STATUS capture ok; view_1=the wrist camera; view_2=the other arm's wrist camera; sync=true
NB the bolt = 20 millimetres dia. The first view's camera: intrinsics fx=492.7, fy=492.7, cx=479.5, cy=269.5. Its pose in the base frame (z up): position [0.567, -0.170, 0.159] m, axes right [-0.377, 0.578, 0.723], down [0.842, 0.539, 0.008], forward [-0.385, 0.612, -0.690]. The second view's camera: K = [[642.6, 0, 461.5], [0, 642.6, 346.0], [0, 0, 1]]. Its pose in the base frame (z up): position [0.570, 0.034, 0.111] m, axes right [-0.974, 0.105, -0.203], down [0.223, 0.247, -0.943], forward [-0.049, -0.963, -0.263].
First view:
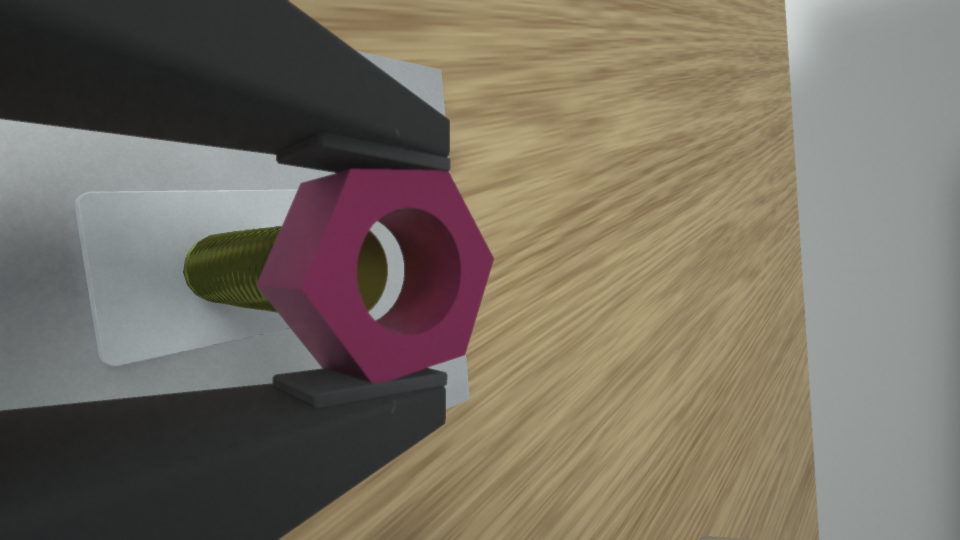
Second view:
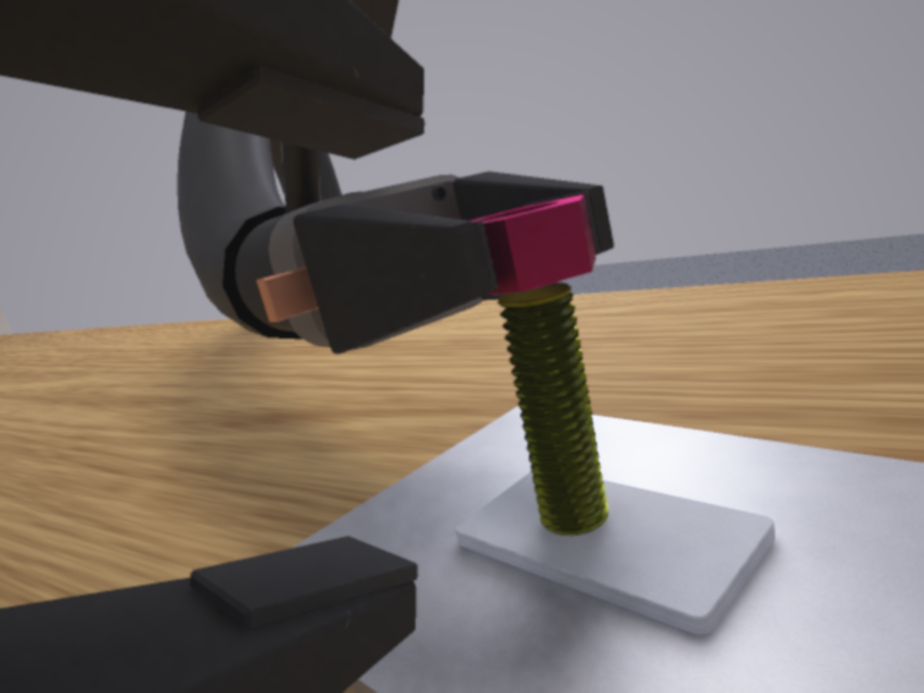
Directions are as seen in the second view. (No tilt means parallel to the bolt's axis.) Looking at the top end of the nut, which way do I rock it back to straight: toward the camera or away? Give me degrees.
Toward the camera, 2°
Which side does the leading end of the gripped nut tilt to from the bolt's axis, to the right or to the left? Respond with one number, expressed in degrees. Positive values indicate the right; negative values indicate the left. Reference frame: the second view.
+2
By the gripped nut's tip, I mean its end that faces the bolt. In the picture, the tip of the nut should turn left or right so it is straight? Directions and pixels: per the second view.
left
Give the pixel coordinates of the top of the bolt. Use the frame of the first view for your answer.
(348, 270)
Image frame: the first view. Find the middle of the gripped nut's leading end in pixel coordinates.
(358, 270)
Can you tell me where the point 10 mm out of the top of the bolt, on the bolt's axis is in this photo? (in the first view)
(378, 271)
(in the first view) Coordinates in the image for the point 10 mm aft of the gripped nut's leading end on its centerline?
(389, 271)
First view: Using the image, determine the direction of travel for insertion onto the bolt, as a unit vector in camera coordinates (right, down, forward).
[-0.72, -0.01, 0.69]
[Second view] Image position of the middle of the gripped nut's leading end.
(531, 277)
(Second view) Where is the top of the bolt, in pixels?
(534, 291)
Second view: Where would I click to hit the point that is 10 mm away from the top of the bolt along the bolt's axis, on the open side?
(527, 253)
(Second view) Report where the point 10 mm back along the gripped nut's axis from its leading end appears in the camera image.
(523, 239)
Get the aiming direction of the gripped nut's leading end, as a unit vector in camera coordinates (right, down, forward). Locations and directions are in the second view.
[0.23, 0.95, 0.23]
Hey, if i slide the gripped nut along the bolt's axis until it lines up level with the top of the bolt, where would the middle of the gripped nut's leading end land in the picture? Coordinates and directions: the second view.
(534, 291)
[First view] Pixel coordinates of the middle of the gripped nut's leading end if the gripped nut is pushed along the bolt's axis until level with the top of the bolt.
(348, 270)
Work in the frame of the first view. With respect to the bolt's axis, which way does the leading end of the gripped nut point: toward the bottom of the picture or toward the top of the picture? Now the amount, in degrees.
0°
